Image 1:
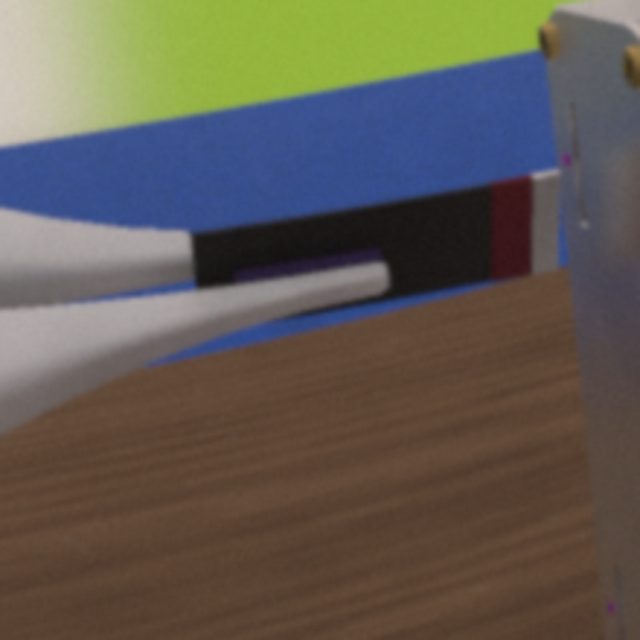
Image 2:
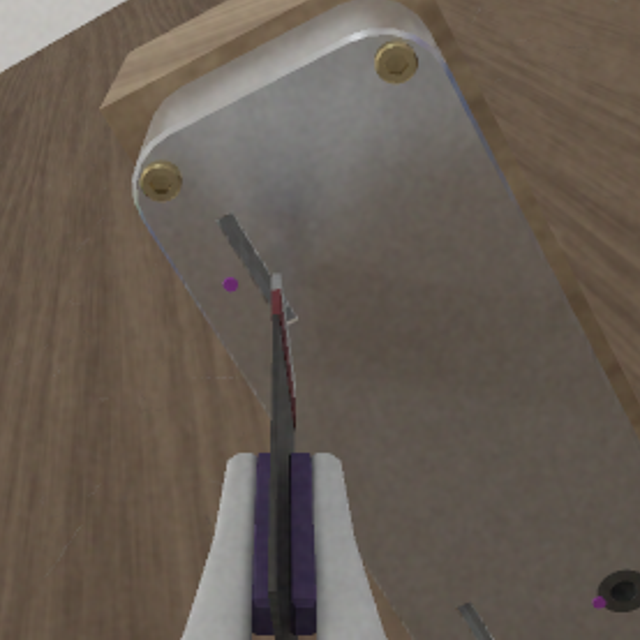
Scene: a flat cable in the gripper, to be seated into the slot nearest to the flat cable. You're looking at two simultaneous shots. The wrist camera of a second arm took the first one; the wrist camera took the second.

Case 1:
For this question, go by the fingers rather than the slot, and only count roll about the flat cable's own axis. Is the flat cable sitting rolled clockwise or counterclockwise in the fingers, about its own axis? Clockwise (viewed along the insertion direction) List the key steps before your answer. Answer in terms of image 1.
Across its leading end, its midline runs from [556, 267] to [559, 171]
Square in the fingers, that would run from [554, 263] to [561, 175]
So it's rolled about 7° counterclockwise
So: Counterclockwise
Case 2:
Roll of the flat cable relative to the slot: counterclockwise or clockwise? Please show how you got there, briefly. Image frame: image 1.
Across its leading end, its midline runs from [556, 267] to [559, 171]
Matched to the slot, that would run from [564, 276] to [551, 163]
So it's rolled about 22° clockwise
So: Clockwise
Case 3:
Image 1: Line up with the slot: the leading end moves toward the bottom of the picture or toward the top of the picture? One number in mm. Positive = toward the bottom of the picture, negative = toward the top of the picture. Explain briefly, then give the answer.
Leading end at [558, 220], slot at [577, 164]
Gap along the axis ≈ 3.8 mm
Pushed straight in, it lands at [582, 215]
Its miss has a component of 51.1 px toward the bottom of the picture
Scale that way ≈ 6.94 px/mm
Offset = 51.1 / 6.94 = 7.4 mm
So: -7.4
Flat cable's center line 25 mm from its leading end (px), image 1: [388, 252]
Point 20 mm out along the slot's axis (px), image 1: [442, 189]
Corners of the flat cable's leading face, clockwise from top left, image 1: [558, 169], [560, 173], [557, 269], [555, 265]
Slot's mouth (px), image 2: [257, 270]
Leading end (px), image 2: [283, 330]
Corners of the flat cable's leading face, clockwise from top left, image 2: [272, 274], [280, 273], [295, 383], [287, 384]
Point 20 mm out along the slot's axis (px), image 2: [253, 355]
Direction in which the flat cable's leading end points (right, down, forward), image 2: [0.00, -0.31, 0.95]
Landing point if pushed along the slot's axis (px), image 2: [283, 315]
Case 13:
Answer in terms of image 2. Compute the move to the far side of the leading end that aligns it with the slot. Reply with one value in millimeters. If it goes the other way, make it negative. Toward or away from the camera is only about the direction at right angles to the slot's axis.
-6.7
